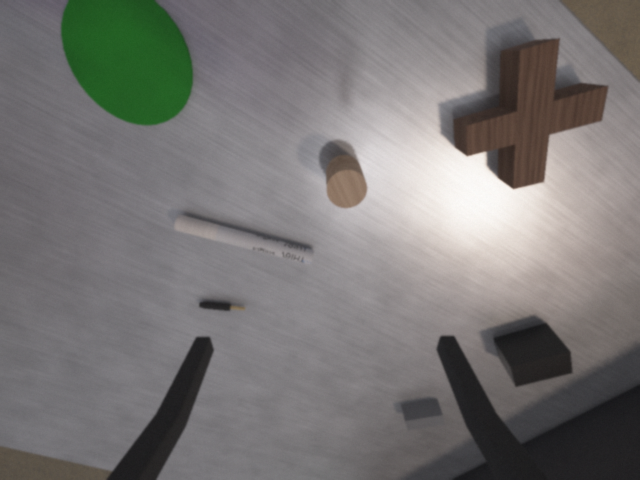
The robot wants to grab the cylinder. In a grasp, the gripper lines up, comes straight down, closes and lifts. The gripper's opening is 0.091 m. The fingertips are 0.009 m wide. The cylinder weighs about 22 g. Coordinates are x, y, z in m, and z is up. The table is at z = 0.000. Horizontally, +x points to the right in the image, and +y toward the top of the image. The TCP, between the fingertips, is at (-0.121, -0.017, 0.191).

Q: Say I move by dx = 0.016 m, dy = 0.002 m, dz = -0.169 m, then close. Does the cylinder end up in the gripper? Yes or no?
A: Yes

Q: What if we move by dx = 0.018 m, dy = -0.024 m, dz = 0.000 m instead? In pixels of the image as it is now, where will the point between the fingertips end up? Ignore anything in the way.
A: (363, 379)

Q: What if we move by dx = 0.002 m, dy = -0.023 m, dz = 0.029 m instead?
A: (329, 451)
